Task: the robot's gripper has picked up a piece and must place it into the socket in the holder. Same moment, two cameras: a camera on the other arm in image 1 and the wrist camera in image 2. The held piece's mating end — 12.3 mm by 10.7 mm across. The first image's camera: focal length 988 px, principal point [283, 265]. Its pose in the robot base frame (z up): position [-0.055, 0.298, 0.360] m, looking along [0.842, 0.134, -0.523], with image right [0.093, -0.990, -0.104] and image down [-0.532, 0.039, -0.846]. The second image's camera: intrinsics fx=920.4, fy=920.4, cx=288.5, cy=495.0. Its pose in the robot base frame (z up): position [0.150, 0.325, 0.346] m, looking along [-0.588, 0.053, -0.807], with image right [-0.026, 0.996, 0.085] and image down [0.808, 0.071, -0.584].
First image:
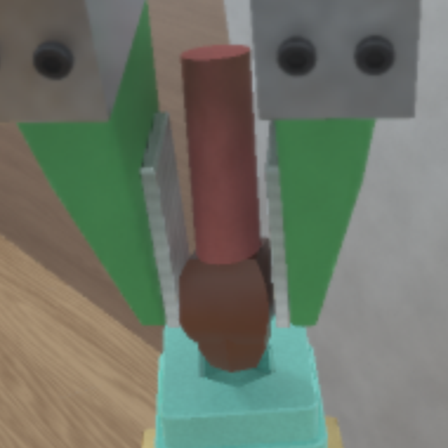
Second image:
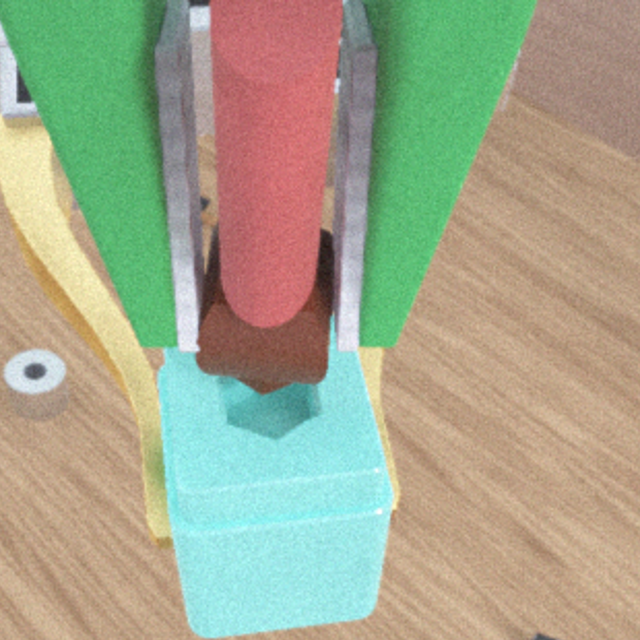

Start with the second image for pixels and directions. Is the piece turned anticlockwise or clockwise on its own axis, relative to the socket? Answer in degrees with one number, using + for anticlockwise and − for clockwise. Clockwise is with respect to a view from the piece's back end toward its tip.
-12

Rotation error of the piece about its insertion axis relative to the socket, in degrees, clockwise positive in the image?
+12

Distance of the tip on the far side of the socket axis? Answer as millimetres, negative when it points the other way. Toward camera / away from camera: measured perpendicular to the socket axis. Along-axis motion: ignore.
3.0

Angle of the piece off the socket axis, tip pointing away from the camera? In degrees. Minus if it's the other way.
11

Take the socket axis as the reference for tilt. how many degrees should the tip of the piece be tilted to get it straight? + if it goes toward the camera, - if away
+11°
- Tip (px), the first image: [236, 360]
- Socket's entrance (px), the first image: [236, 361]
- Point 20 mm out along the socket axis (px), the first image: [230, 257]
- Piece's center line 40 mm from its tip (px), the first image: [220, 115]
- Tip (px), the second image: [265, 365]
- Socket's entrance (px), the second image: [268, 396]
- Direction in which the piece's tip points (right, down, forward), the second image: [-0.04, 0.41, 0.91]
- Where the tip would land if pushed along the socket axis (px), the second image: [266, 378]
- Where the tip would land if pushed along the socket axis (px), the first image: [237, 372]

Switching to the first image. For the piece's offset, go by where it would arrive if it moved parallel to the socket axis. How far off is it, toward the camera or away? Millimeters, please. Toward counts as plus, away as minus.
+3.0 mm
